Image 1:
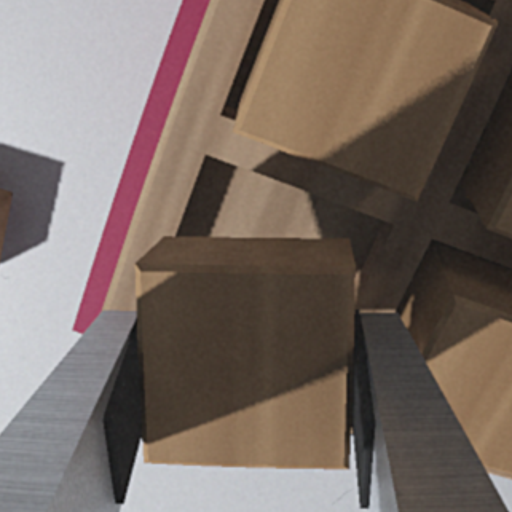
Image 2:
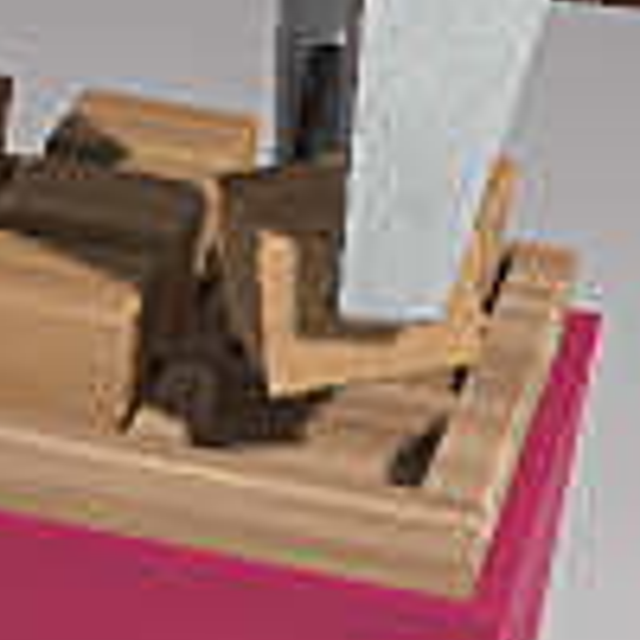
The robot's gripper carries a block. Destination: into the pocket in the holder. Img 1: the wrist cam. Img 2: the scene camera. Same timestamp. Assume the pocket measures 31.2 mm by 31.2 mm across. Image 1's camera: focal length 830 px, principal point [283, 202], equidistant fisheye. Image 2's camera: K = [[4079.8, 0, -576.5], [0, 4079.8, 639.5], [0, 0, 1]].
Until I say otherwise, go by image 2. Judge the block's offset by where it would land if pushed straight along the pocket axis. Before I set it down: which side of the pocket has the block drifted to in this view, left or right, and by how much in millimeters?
Right, 3 millimeters
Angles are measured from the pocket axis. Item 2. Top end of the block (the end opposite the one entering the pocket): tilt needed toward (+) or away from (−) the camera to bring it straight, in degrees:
-5.2°
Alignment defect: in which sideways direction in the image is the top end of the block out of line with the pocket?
Left
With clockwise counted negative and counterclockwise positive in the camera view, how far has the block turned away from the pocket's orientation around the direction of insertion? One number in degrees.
+21.4°
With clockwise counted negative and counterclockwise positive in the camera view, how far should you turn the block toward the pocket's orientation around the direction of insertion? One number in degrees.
-21.4°
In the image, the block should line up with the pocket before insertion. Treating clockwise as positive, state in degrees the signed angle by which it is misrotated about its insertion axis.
-21.4°
